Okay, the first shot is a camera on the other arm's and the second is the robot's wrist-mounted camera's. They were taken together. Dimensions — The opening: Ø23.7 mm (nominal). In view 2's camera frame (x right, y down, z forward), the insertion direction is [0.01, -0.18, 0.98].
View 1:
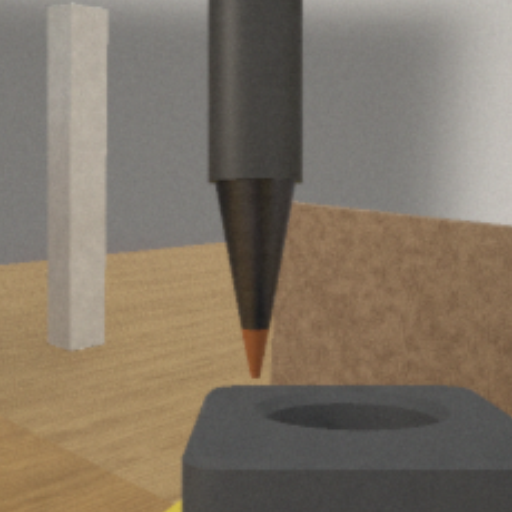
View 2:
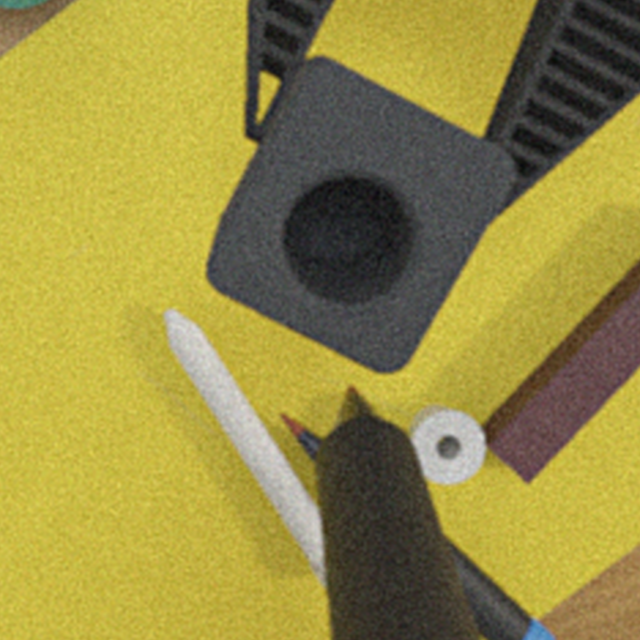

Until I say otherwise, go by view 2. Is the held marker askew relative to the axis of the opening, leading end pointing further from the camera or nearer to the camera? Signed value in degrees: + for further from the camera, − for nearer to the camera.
0.0
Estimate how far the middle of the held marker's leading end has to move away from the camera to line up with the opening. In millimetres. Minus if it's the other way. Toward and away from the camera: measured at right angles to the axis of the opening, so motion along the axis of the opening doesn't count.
-26.5
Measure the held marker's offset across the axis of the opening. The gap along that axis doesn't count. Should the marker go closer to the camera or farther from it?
Closer
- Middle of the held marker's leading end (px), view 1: (255, 377)
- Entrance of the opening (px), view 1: (351, 408)
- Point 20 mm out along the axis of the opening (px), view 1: (351, 262)
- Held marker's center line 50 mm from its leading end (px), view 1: (255, 77)
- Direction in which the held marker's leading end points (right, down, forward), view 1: [0.00, 1.00, 0.00]
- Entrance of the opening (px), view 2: (348, 243)
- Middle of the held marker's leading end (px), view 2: (350, 388)
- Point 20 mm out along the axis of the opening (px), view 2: (357, 270)
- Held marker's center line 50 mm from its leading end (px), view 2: (378, 522)
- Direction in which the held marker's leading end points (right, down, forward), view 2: [0.01, -0.18, 0.98]
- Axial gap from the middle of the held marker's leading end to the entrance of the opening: 0.5 mm
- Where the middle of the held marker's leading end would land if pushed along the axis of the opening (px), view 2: (350, 387)
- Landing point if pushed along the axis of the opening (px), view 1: (255, 380)
